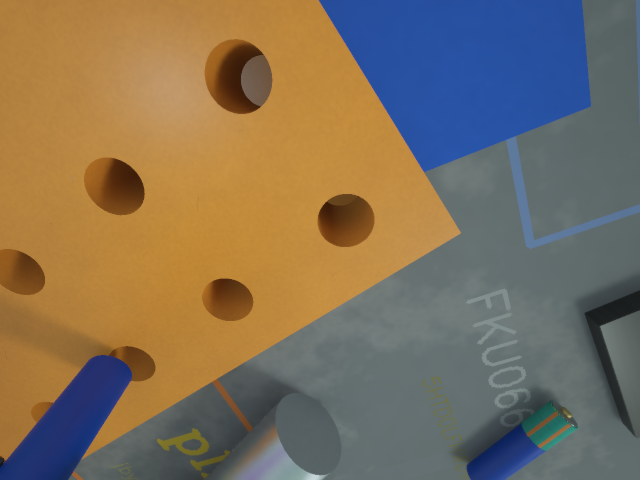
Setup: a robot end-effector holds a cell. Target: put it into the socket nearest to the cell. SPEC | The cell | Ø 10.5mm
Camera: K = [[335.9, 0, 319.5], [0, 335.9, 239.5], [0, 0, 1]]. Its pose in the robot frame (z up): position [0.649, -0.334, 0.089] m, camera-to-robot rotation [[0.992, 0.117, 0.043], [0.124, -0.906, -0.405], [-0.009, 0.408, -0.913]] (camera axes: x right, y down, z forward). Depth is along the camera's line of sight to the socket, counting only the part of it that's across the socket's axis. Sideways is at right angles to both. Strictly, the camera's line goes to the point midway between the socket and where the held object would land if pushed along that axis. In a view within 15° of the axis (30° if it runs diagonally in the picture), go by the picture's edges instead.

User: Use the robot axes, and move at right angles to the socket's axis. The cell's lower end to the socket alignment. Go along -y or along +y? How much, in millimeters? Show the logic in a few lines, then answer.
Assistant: Move right ≈ 3.2 mm, along [0.85, -0.52, 0.00]
Move to the far side ≈ -3.4 mm, along [-0.52, -0.85, 0.00]
y: 3.2 × -0.52 + -3.4 × -0.85 = 1.2 mm
Answer: 1.2 mm +y
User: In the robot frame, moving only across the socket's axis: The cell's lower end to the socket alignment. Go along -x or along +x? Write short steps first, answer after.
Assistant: Move right ≈ 3.2 mm, along [0.85, -0.52, 0.00]
Move to the far side ≈ -3.4 mm, along [-0.52, -0.85, 0.00]
x: 3.2 × 0.85 + -3.4 × -0.52 = 4.5 mm
Answer: +x
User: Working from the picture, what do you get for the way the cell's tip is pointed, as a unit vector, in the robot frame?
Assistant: [0.00, 0.04, -1.00]
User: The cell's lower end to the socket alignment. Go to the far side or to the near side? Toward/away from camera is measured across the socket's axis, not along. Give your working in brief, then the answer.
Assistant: Tip at (110, 370), socket at (132, 364)
Gap along the axis ≈ 1.3 mm
Pushed straight in, it lands at (113, 366)
Its miss has a component of 10.4 px to the far side
Scale that way ≈ 3.06 px/mm
Offset = 10.4 / 3.06 = 3.4 mm
Answer: Near side
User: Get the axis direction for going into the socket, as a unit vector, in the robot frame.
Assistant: [0.00, 0.00, -1.00]
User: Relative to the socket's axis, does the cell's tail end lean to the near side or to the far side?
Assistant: Far side
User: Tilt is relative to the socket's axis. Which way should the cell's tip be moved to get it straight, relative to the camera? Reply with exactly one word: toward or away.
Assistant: away
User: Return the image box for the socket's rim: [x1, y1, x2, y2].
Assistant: [108, 346, 155, 381]
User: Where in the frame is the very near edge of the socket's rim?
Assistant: (142, 350)
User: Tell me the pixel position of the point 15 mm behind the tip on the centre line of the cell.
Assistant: (66, 431)
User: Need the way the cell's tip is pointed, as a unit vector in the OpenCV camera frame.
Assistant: [0.02, -0.45, 0.90]
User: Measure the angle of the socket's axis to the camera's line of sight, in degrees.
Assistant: 51
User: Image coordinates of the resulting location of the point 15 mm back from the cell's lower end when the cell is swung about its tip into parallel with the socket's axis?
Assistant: (65, 428)
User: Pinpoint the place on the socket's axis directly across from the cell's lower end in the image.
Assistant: (129, 368)
